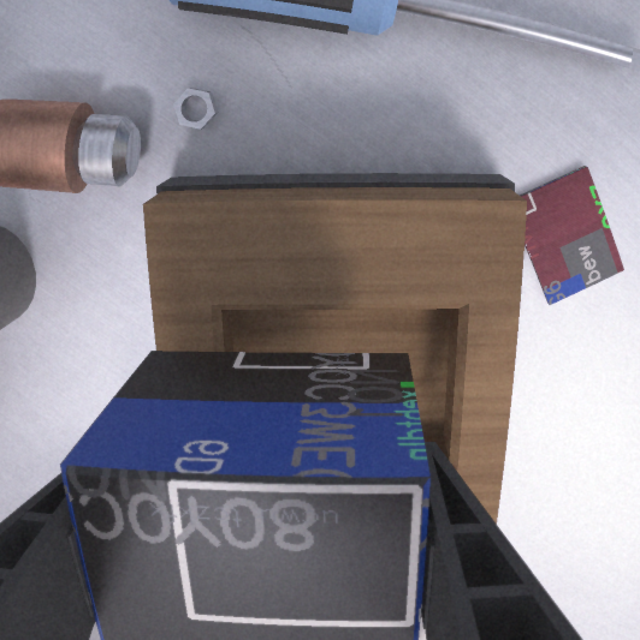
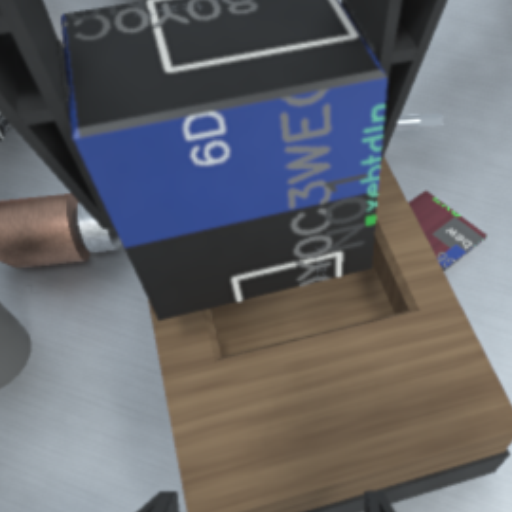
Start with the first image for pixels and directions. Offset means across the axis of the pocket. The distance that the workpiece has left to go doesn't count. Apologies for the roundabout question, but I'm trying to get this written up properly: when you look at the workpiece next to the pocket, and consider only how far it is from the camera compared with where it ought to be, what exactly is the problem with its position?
It's too far from the camera

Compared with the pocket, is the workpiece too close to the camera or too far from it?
Too far

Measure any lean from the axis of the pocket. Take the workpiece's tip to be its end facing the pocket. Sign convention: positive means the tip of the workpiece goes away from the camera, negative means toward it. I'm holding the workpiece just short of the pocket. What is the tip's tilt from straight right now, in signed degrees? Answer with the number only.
2

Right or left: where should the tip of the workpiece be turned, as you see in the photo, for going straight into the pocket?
left

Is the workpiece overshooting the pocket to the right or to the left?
left
